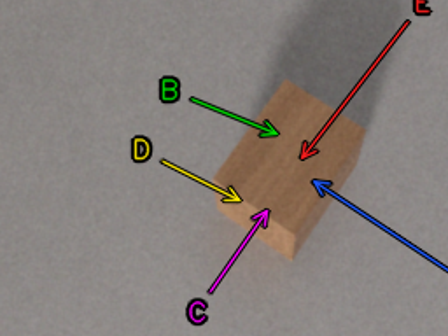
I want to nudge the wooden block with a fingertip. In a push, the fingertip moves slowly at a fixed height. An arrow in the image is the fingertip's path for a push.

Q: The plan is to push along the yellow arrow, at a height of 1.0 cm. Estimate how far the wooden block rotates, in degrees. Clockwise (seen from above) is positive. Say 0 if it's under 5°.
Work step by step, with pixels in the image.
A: The push goes from (162, 161) to (239, 200).
In the image, it goes mostly right.
The center of mass is at (288, 171). Projected to the push's height, it's at (288, 176).
The push's line passes below the center of mass.
Pushing right, below the center of mass, turns it counterclockwise.
Answer: -43
